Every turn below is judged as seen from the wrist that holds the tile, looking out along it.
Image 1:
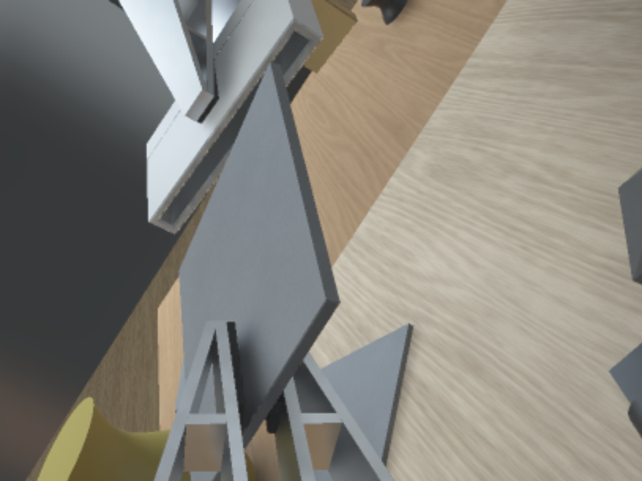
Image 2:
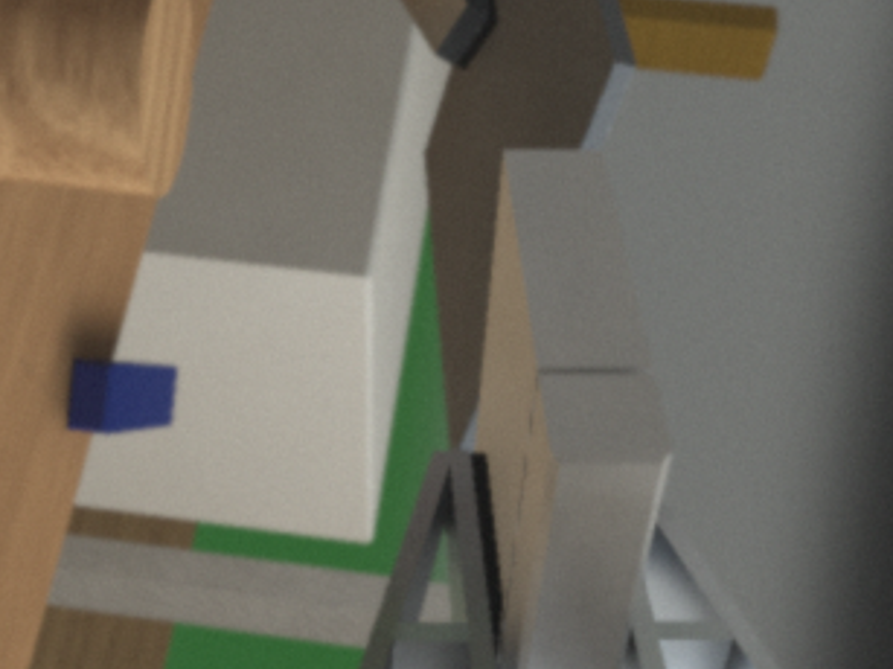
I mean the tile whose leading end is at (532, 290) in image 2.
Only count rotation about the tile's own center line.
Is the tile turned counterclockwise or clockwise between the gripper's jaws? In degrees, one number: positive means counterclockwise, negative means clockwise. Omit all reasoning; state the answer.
-17

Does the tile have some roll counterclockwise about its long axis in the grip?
No

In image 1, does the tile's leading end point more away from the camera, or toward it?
Away
